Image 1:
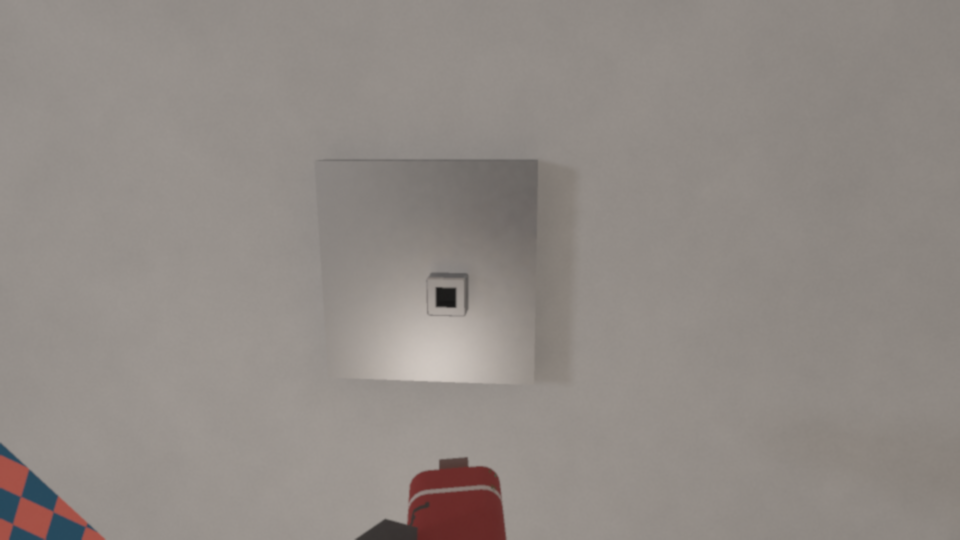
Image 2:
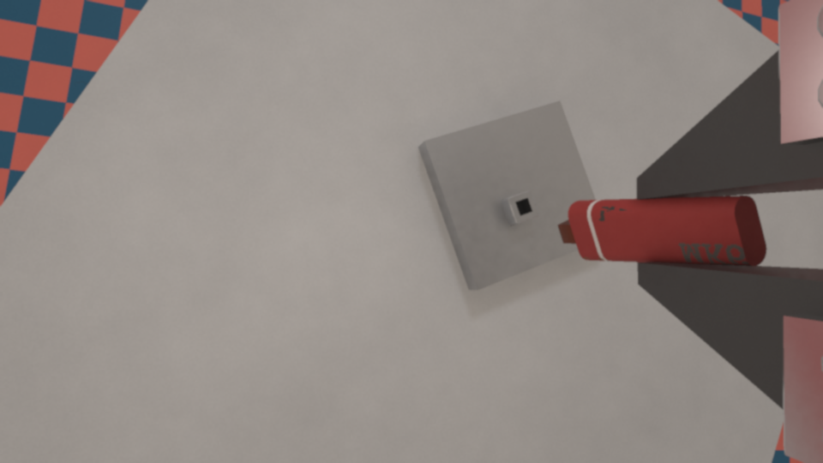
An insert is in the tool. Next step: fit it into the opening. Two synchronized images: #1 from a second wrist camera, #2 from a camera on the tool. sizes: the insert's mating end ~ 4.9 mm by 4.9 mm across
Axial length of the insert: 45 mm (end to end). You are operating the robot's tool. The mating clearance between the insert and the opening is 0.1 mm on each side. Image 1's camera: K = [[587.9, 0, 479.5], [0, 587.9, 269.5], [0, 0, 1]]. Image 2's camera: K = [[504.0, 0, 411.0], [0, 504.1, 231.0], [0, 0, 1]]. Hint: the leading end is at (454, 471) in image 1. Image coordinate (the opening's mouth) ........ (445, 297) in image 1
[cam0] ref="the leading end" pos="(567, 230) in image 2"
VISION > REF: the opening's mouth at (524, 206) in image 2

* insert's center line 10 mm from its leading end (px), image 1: (455, 501)
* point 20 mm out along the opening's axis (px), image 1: (431, 323)
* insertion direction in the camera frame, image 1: [0.10, -0.22, 0.97]
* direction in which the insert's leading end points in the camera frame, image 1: [-0.05, -0.13, 0.99]
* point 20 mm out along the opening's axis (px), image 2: (554, 196)
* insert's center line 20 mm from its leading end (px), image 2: (631, 230)
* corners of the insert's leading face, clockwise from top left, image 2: (556, 224), (571, 217), (577, 235), (562, 243)
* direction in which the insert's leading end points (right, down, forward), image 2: [-0.39, 0.00, 0.92]
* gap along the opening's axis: 47.1 mm
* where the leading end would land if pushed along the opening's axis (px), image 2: (489, 245)
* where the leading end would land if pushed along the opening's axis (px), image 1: (480, 365)
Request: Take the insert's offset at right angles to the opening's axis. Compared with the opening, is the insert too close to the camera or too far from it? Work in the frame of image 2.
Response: Too close
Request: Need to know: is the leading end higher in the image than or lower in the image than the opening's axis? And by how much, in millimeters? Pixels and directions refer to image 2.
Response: 9.8 mm lower
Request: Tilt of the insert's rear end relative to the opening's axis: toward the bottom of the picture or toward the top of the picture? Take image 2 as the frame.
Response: down
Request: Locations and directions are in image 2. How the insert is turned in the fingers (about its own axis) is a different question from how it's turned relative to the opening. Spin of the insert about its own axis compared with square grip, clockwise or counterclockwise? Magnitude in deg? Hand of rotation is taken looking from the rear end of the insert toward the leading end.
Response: 21° counterclockwise
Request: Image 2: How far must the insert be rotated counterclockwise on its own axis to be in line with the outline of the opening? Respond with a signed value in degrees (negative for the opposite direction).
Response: -3
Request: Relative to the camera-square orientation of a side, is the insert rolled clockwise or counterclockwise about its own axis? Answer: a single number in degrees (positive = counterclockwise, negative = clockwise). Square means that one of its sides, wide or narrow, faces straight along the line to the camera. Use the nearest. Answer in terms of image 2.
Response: 22
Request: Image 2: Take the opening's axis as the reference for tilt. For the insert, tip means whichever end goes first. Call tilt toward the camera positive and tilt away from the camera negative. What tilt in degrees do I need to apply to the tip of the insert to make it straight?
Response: -6°
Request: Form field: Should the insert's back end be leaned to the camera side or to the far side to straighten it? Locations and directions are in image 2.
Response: The back end should be leaned 6° to the camera side.
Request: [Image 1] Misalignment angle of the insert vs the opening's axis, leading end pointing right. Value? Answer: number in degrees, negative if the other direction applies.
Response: -6
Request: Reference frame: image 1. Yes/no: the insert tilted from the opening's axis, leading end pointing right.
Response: no
